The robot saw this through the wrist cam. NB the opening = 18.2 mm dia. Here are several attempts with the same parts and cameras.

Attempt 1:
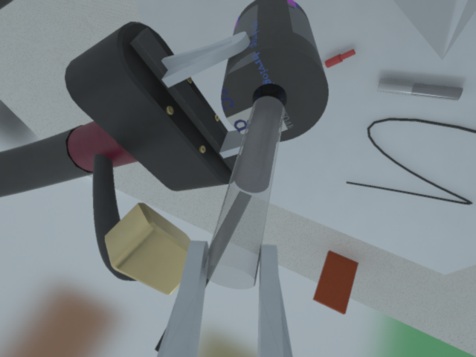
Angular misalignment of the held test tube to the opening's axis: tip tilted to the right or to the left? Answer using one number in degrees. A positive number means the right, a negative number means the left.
8.2

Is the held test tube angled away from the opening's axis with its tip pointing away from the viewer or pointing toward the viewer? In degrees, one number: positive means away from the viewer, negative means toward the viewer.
0.0

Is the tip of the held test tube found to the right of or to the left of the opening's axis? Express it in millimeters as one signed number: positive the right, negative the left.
-1

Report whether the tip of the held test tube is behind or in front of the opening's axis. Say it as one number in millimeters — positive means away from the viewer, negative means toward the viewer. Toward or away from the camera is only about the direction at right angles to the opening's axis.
0
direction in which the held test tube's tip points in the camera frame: [0.21, -0.73, 0.65]

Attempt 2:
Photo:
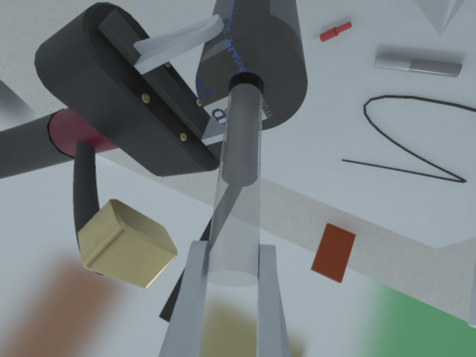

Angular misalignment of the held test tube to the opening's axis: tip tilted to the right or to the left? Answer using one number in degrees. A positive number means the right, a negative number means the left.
0.0

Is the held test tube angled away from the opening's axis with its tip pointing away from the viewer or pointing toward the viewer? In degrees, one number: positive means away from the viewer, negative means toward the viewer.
0.0

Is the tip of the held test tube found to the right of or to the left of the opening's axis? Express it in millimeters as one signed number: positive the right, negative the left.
0

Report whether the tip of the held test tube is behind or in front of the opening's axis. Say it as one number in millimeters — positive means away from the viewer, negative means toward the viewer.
0
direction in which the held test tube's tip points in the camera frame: [0.06, -0.80, 0.60]

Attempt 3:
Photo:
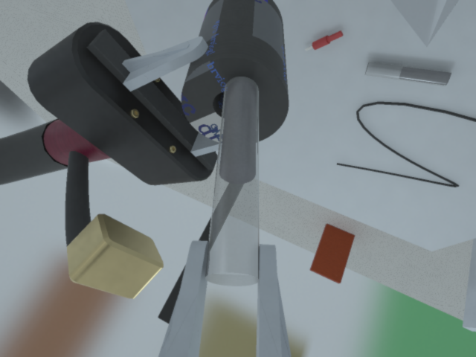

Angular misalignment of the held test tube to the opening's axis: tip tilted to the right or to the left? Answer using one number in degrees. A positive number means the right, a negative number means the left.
-1.7

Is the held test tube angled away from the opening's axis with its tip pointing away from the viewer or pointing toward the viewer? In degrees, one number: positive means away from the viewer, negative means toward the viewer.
-2.8

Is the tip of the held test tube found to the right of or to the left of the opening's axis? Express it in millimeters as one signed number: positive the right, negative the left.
5

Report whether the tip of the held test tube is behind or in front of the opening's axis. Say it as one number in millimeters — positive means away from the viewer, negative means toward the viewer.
-13
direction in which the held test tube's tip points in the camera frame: [0.04, -0.83, 0.56]

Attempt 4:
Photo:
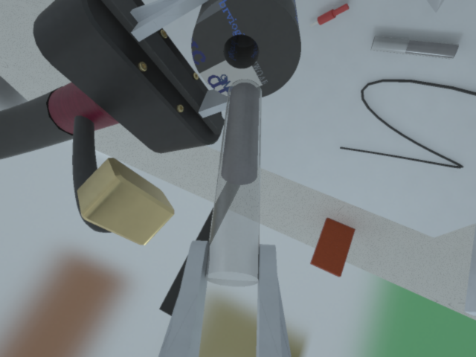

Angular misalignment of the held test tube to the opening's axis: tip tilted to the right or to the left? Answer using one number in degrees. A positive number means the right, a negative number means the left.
-0.2

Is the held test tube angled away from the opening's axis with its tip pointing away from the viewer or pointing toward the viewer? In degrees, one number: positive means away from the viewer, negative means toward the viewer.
-1.2

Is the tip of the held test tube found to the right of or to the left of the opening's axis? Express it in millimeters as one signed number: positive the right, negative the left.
4

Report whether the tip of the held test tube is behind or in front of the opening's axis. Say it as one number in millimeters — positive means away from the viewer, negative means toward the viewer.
6
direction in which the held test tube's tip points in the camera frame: [0.06, -0.82, 0.57]

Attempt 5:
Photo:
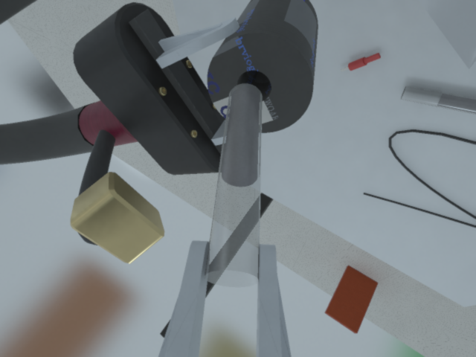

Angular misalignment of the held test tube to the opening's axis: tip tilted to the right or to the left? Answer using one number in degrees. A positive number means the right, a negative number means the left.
-10.4

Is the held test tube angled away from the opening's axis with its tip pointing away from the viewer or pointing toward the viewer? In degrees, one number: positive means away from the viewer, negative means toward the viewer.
-2.9

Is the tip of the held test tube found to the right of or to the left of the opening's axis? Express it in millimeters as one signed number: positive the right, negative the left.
-2

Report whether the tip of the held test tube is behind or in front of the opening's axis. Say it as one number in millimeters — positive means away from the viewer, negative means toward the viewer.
-1
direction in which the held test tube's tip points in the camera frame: [0.06, -0.80, 0.60]

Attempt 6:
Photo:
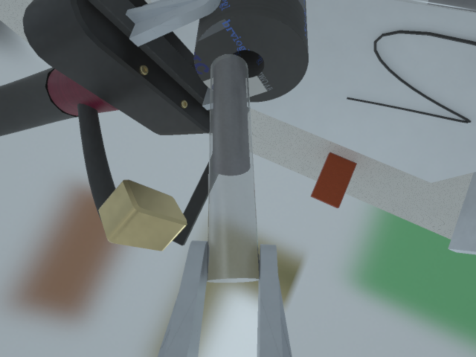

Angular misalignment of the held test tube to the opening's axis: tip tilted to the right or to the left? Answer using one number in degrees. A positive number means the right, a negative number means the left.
-4.8

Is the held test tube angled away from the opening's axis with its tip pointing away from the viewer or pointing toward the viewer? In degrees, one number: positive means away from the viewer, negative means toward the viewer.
2.9

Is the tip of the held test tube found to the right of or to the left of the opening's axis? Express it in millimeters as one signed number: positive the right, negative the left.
-7

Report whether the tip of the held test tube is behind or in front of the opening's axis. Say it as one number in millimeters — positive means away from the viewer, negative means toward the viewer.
-11
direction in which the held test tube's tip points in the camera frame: [-0.03, -0.91, 0.42]

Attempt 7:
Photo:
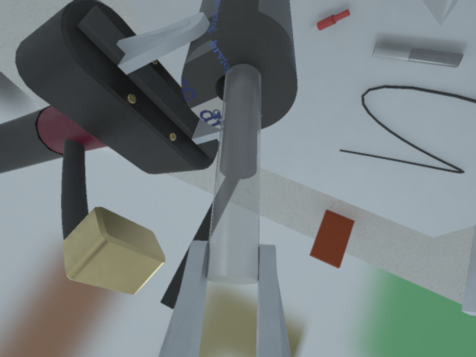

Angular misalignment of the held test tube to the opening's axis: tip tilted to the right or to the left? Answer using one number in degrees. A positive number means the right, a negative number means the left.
-1.0

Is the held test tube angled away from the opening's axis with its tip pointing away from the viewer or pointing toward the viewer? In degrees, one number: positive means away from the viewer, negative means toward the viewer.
-5.4

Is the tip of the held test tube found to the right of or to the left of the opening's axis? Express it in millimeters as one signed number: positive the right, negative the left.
4

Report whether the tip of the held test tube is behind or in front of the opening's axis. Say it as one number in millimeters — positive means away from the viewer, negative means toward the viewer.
-9
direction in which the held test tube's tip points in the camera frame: [0.05, -0.88, 0.48]

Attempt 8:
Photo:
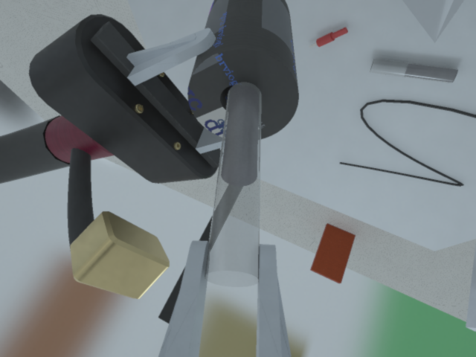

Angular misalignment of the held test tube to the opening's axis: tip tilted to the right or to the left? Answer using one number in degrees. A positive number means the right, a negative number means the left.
-0.3

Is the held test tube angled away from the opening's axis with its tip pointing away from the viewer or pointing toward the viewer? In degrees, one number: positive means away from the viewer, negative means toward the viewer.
-0.6

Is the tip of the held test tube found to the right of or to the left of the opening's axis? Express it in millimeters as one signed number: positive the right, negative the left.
3

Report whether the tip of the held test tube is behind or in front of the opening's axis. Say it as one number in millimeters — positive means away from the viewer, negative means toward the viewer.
-5
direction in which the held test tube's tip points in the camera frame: [0.06, -0.81, 0.59]
